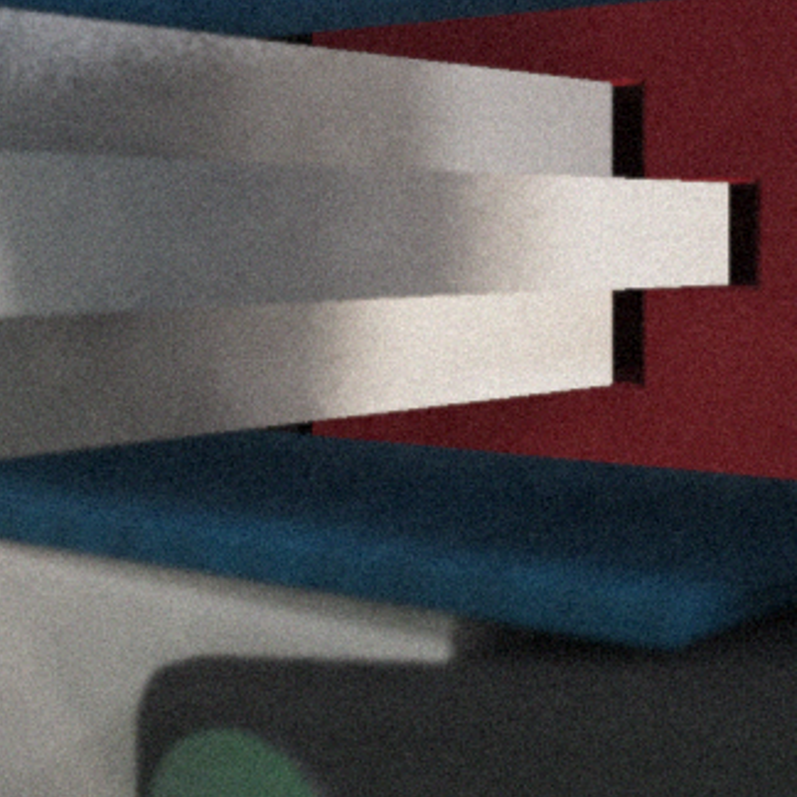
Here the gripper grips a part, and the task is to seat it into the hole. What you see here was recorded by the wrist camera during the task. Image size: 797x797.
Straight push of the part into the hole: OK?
Yes. It's lined up and straight, so slide it straight in.
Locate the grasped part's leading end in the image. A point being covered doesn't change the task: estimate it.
[560, 233]
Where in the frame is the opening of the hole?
[586, 234]
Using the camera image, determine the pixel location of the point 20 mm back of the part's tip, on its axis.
[363, 233]
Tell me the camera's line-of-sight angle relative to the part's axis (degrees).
22 degrees
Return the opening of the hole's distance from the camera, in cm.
11.0 cm
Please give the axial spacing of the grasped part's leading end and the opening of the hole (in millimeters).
2.9 mm
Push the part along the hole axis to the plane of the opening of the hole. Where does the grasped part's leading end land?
[584, 233]
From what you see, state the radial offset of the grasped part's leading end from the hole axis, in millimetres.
0.1 mm
